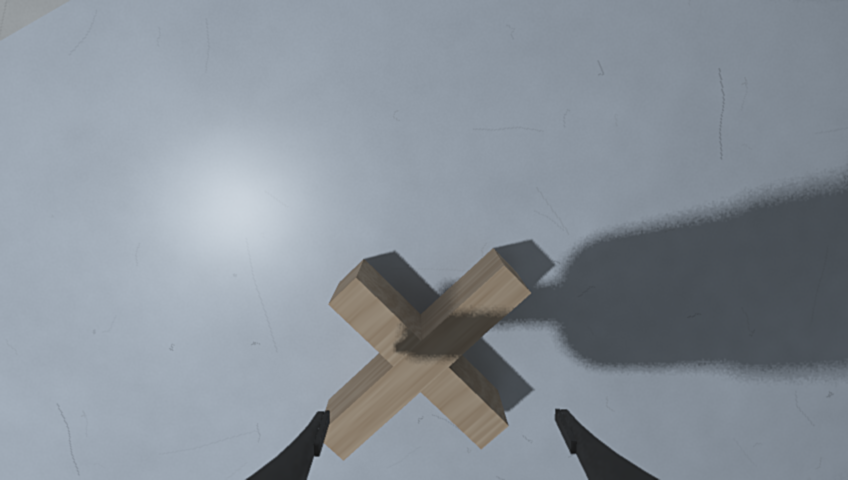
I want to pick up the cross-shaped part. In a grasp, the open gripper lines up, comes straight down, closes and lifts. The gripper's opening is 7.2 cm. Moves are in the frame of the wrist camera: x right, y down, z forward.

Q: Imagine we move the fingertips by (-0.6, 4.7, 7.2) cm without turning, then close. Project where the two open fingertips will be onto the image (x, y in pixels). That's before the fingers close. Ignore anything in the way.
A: (345, 466) and (503, 464)

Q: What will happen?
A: The fingers miss it, and close on air.

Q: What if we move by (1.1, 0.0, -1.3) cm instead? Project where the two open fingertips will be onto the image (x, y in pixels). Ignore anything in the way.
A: (360, 430) and (602, 428)

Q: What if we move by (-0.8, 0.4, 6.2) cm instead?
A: (337, 379) and (501, 377)

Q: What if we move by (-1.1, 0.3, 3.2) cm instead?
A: (315, 396) and (504, 395)
